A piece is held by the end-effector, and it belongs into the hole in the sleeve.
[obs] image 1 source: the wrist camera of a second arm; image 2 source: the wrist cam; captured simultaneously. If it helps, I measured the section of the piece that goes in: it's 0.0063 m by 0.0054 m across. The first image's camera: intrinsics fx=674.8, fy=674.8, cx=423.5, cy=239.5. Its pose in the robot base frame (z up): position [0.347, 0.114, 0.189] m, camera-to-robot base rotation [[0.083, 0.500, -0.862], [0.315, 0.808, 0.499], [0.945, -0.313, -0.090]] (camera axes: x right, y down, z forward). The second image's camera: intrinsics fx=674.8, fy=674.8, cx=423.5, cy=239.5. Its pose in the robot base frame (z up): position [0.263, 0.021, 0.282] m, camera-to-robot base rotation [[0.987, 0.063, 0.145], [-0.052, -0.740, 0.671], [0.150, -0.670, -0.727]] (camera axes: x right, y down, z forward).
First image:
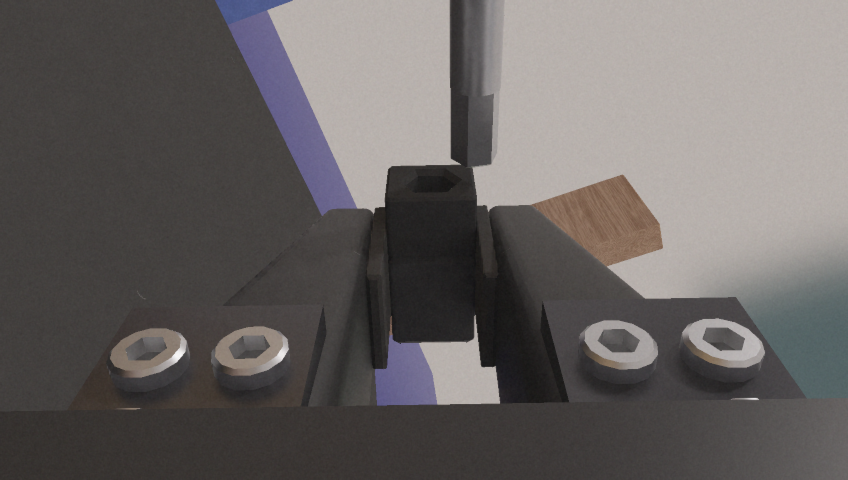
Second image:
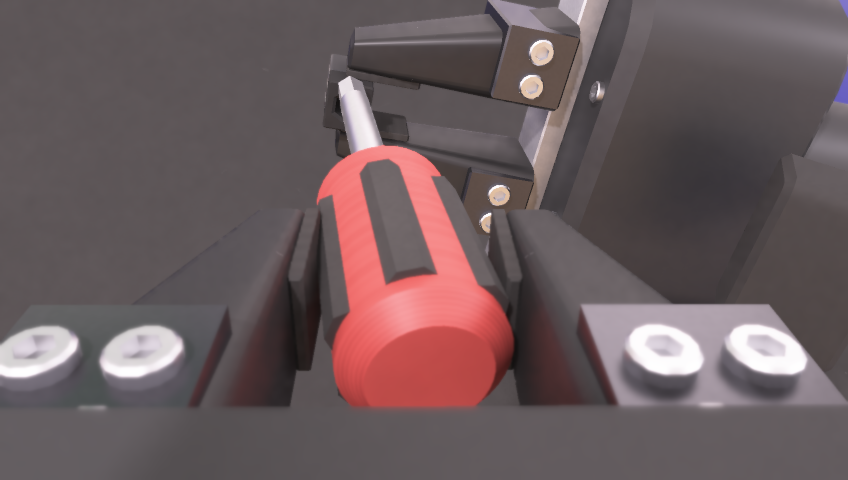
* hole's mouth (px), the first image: (430, 180)
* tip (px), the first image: (473, 158)
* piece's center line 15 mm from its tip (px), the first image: (476, 45)
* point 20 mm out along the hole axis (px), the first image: (427, 25)
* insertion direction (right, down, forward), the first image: [0.02, 0.86, 0.50]
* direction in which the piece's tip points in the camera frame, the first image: [0.02, 0.81, 0.58]
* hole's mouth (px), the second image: (348, 108)
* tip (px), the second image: (350, 88)
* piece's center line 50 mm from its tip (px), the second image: (378, 189)
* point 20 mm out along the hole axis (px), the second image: (347, 140)
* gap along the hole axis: 2.9 mm
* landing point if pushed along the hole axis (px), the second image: (350, 84)
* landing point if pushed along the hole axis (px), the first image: (473, 178)
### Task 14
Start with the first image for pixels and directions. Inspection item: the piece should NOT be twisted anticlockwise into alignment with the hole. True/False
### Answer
True
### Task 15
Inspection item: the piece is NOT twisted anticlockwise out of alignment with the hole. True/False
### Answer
False
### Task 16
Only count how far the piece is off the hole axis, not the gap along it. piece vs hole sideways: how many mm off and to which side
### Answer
5.7 mm, right
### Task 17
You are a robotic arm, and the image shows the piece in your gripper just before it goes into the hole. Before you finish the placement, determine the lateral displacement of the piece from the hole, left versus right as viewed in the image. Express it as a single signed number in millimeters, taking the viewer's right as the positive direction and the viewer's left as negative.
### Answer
+5.7 mm
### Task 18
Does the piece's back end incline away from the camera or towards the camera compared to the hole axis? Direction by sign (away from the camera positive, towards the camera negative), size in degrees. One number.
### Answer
-5
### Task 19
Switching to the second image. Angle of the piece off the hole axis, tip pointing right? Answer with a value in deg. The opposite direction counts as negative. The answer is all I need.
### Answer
-5
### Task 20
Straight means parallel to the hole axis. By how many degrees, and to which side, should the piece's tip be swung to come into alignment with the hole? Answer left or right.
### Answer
5 degrees, right
